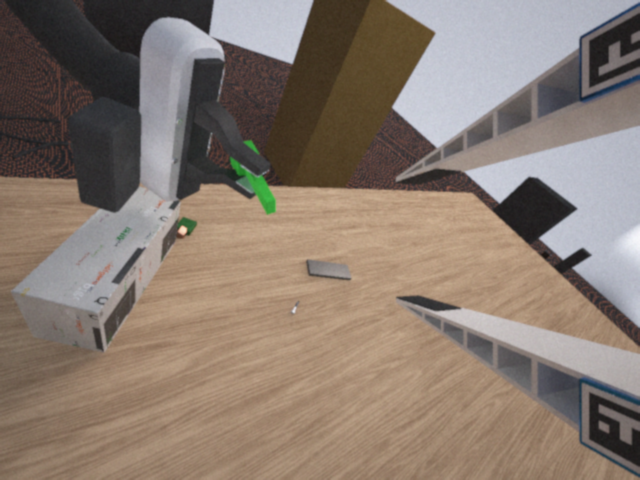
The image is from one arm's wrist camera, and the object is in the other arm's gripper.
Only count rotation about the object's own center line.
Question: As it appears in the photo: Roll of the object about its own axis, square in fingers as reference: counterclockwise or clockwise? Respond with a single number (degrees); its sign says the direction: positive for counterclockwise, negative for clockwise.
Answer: +21

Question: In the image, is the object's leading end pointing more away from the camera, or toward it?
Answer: toward

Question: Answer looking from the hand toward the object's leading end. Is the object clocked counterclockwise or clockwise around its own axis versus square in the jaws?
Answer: clockwise

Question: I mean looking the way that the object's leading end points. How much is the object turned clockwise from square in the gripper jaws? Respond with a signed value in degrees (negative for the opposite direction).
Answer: +21

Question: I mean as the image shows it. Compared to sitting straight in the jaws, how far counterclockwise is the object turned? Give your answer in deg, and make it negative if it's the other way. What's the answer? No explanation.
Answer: +21
